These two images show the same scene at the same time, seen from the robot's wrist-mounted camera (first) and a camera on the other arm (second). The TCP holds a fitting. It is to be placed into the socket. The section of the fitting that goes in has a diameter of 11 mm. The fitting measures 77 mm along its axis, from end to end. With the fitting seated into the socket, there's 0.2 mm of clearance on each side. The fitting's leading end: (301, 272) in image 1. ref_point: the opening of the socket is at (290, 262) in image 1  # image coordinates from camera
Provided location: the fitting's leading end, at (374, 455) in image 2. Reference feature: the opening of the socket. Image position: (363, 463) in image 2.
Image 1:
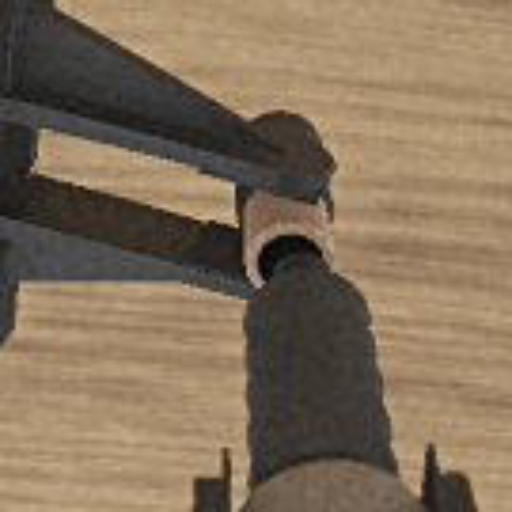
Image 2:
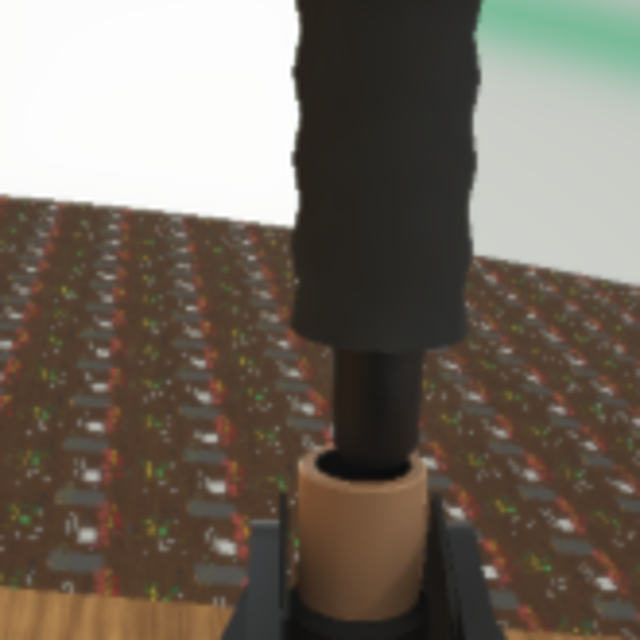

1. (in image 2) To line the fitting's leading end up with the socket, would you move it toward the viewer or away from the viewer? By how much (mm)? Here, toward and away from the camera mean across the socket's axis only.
2.5 mm toward

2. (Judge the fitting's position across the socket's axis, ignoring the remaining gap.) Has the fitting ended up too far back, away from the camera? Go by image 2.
Yes

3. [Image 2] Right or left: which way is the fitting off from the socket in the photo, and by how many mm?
Right, 1.3 mm

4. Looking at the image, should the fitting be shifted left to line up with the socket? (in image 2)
Yes
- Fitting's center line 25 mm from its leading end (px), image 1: (310, 352)
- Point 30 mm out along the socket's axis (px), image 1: (299, 359)
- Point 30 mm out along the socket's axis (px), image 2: (371, 219)
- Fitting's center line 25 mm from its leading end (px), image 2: (381, 257)
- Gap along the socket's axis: 0.2 mm
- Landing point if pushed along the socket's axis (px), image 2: (374, 456)
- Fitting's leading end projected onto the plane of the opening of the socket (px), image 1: (301, 272)
